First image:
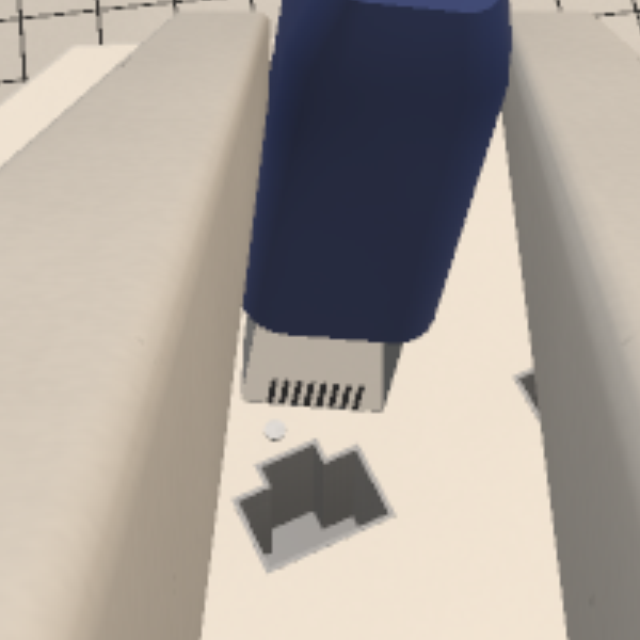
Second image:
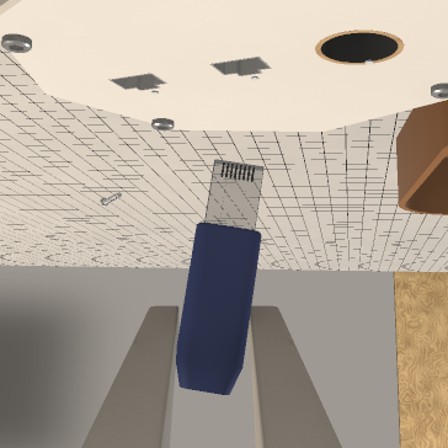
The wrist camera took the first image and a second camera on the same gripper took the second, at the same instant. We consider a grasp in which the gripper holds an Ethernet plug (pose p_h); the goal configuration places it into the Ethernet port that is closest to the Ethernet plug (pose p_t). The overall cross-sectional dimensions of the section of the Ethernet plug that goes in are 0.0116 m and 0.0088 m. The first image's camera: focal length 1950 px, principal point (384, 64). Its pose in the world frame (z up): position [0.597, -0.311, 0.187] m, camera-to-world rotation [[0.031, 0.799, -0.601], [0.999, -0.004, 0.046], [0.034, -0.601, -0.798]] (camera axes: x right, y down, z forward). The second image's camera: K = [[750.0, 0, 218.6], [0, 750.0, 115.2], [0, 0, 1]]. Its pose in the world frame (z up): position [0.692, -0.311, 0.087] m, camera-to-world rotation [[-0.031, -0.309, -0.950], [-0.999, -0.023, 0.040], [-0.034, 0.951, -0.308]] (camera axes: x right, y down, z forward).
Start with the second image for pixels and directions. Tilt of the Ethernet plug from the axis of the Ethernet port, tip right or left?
right
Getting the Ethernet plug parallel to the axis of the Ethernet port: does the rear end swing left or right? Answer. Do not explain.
right
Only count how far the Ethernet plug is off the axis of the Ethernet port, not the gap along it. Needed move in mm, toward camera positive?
0.6 mm
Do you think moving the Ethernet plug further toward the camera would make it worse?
No
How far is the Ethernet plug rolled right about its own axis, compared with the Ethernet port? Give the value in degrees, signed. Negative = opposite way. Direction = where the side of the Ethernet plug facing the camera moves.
26
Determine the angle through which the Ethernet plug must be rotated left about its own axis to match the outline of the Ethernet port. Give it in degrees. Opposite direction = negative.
26
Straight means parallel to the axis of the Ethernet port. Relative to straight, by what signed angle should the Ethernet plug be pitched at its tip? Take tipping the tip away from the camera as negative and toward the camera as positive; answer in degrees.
-4°
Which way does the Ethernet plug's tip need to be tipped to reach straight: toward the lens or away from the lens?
Away from the lens, by 4°.
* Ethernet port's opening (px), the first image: (313, 507)
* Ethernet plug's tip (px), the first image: (312, 374)
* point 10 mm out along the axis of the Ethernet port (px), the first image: (314, 460)
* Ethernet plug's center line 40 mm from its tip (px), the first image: (389, 57)
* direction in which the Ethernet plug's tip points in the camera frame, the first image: [-0.16, 0.65, 0.74]
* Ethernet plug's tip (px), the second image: (239, 165)
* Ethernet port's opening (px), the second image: (240, 66)
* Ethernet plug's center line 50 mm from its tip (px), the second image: (205, 387)
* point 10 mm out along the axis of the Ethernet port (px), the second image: (239, 104)
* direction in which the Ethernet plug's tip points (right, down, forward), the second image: [0.16, -0.96, 0.24]
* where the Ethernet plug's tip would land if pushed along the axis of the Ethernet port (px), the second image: (241, 67)
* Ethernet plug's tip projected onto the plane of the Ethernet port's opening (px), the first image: (311, 501)
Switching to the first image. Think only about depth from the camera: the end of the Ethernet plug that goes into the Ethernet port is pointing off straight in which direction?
Toward the camera
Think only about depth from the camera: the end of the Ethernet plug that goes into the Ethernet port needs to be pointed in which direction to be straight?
Away from the camera
